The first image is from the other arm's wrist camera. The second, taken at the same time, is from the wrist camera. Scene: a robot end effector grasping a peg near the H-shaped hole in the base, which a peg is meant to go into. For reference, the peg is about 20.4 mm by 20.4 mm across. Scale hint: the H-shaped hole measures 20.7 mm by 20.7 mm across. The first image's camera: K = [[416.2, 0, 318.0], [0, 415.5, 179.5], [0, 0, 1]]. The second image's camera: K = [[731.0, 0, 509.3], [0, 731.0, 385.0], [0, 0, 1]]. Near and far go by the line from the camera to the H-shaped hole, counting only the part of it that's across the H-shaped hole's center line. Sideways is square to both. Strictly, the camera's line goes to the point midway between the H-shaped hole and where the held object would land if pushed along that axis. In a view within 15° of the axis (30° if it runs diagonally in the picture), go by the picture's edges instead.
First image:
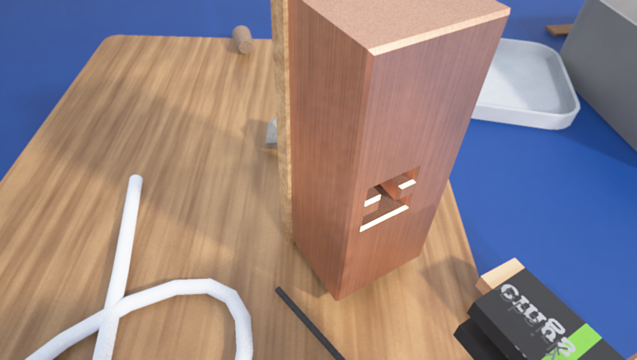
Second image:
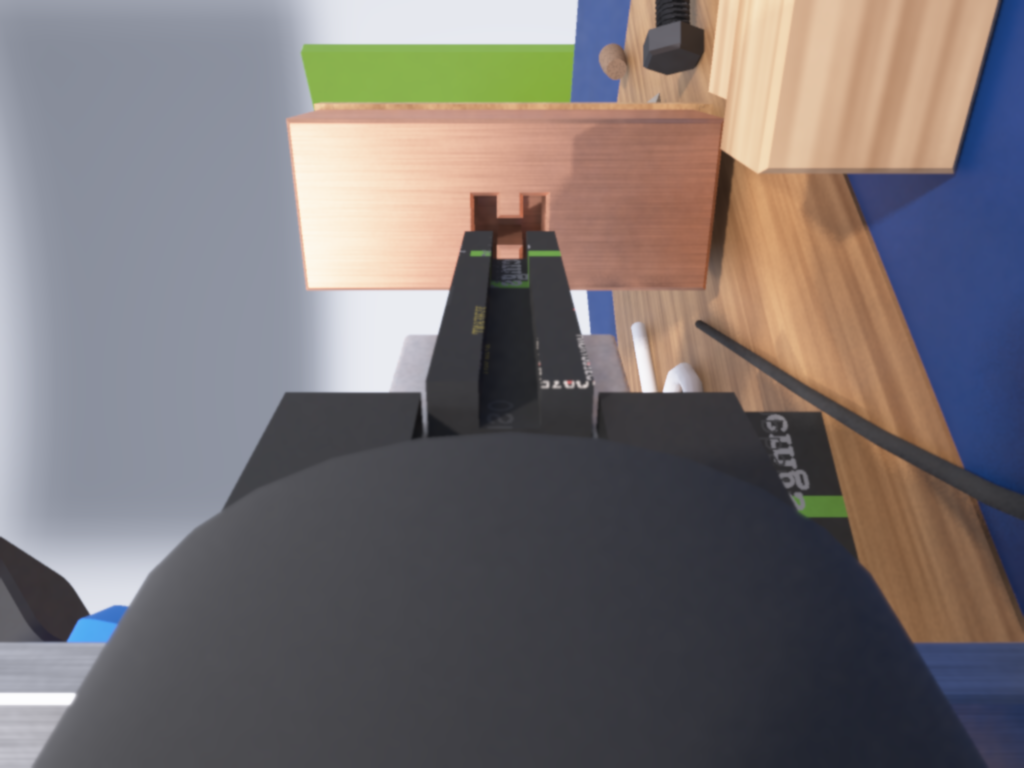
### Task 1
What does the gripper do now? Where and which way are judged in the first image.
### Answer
It's lined up and straight, so slide it straight in.
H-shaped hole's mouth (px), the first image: [389, 199]
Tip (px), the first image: [488, 302]
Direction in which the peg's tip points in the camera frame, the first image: [-0.52, -0.63, 0.58]
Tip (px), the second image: [509, 274]
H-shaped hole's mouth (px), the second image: [509, 232]
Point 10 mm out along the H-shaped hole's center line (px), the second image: [509, 240]
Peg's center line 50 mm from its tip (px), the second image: [509, 353]
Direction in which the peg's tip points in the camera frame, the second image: [0.00, -0.41, 0.91]
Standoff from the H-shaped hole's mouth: 45.5 mm
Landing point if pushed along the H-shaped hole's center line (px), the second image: [509, 232]
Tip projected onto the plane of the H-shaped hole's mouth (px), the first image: [389, 199]

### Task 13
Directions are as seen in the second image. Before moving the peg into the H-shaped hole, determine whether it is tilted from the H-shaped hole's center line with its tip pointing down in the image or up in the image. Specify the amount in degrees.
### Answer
0°

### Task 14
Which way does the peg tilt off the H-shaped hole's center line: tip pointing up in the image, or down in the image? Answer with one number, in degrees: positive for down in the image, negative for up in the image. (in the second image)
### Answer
0
